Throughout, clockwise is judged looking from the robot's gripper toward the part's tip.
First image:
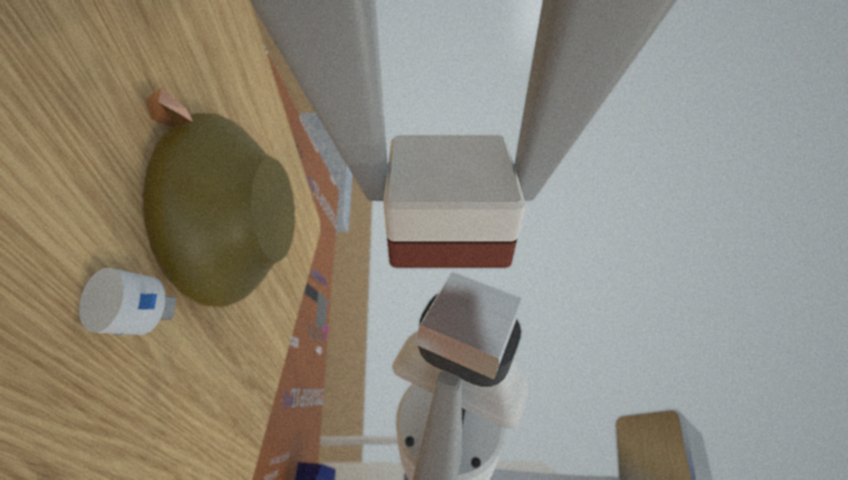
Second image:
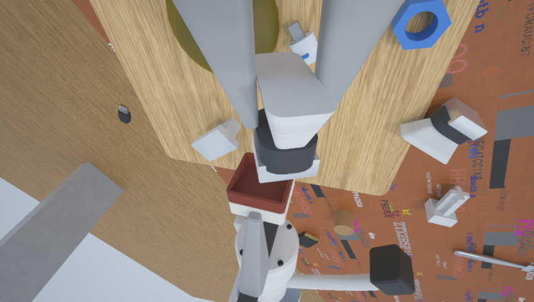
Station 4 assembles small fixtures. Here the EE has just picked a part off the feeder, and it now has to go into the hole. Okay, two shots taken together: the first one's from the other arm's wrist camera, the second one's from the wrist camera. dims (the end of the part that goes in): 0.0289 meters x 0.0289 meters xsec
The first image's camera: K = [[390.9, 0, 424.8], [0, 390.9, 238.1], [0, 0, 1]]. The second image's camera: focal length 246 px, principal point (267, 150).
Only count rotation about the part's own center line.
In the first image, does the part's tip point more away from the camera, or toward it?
toward
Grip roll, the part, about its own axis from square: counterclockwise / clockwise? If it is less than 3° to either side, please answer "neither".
counterclockwise
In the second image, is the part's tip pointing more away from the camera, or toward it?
away
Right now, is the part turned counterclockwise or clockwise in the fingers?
counterclockwise
